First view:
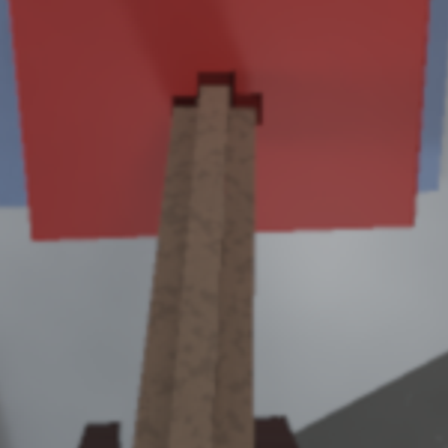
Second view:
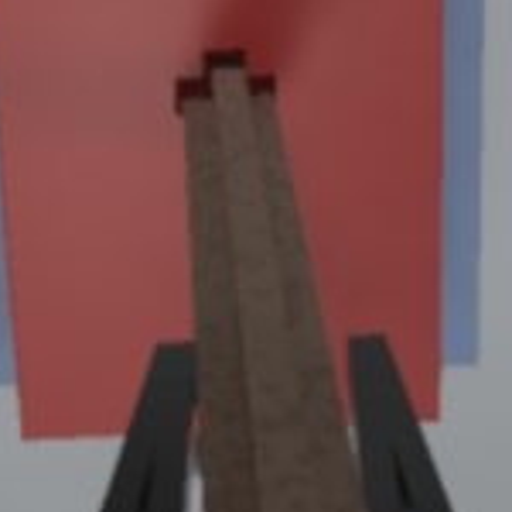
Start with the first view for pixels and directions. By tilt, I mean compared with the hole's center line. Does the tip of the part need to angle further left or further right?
Further left
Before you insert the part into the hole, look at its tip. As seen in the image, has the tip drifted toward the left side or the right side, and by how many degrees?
The right side, 5 degrees
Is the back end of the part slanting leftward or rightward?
It slants leftward.
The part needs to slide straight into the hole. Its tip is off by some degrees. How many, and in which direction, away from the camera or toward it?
5 degrees, toward the camera.
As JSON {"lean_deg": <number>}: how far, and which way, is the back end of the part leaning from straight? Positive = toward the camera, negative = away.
{"lean_deg": -5}
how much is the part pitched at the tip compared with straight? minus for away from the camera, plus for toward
+5°
